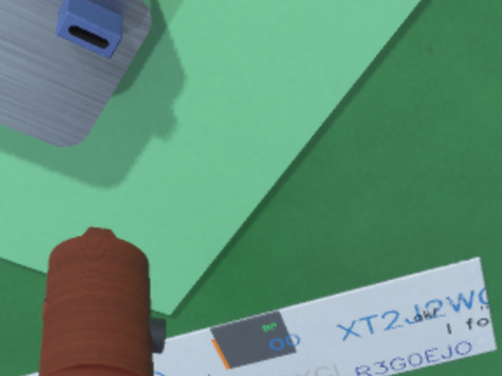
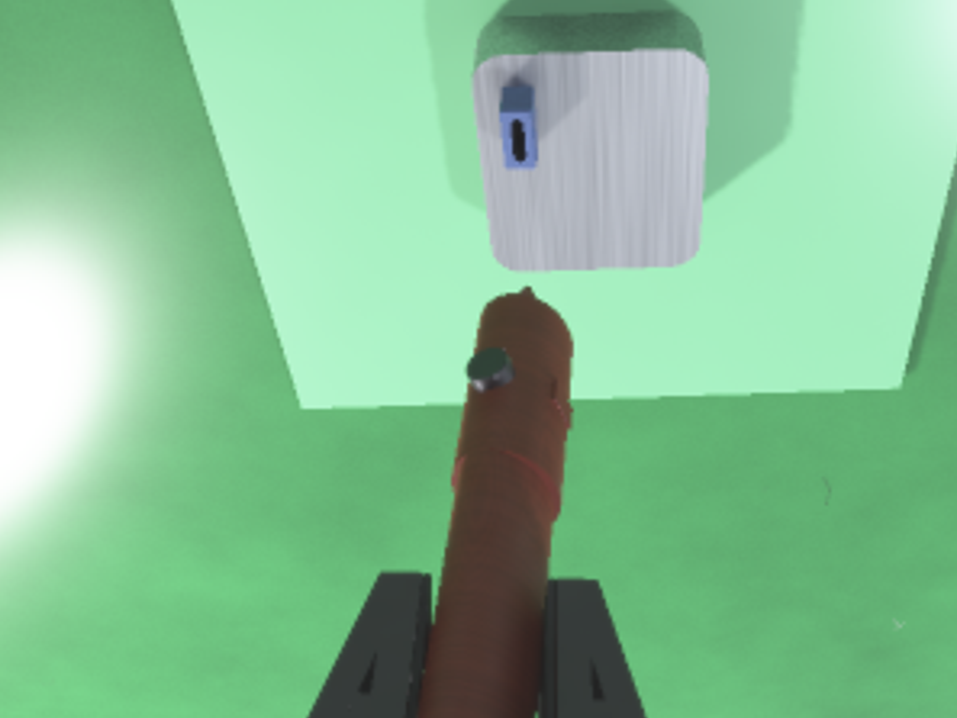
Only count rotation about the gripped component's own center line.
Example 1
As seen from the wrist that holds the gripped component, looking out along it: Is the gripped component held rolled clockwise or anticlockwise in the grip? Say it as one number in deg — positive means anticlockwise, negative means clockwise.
25
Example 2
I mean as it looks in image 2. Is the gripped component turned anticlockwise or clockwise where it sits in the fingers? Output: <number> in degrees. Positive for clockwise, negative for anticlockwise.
-25
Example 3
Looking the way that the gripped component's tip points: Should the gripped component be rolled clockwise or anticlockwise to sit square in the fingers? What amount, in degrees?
25° clockwise
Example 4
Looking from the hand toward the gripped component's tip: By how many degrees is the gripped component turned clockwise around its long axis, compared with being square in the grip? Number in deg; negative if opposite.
-25
